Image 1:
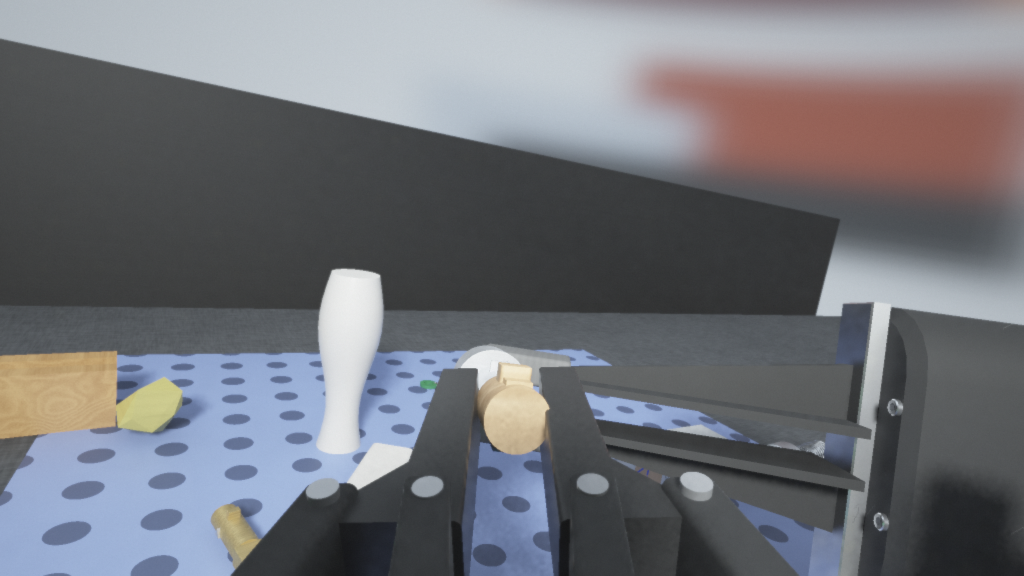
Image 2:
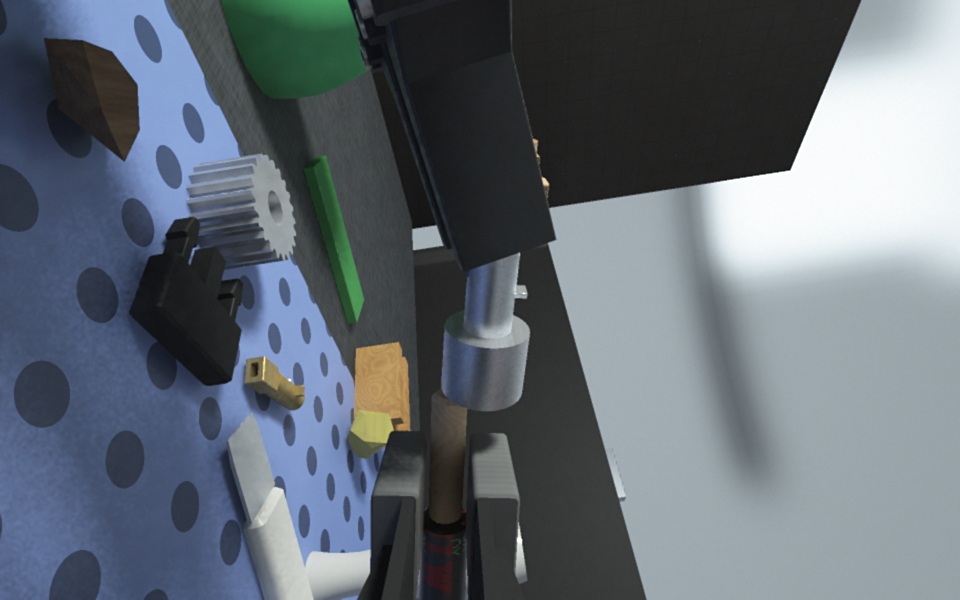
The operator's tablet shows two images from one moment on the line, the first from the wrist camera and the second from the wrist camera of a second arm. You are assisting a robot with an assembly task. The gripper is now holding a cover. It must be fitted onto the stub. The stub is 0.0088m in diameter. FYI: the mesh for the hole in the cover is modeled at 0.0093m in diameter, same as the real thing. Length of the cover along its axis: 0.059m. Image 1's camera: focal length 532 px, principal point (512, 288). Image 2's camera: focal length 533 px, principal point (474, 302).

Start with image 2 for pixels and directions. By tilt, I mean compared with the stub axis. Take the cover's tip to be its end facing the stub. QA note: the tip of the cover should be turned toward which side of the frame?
Right
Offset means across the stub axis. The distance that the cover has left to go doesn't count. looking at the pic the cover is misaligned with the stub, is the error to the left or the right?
to the right
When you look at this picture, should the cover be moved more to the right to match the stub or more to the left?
left
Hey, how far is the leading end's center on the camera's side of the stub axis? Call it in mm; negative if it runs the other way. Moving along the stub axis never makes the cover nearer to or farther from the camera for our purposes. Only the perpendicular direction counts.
-0.6
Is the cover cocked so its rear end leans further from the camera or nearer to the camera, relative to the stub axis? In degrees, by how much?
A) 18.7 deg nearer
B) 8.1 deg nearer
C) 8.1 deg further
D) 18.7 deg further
B
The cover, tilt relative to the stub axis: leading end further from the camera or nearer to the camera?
Further
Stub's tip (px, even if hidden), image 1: (482, 403)
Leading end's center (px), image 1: (485, 378)
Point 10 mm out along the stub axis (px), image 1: (481, 409)
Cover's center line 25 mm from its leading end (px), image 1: (495, 391)
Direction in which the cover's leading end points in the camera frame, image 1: [-0.16, 0.03, 0.99]
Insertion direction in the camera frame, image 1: [-0.01, 0.03, 1.00]
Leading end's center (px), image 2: (481, 387)
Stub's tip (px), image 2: (449, 393)
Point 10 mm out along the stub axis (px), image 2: (451, 355)
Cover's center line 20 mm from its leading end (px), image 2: (488, 314)
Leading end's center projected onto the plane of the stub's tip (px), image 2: (481, 393)
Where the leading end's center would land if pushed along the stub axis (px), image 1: (485, 377)
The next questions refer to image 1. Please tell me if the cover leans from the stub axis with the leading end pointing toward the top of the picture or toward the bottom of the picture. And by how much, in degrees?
0.2 deg down
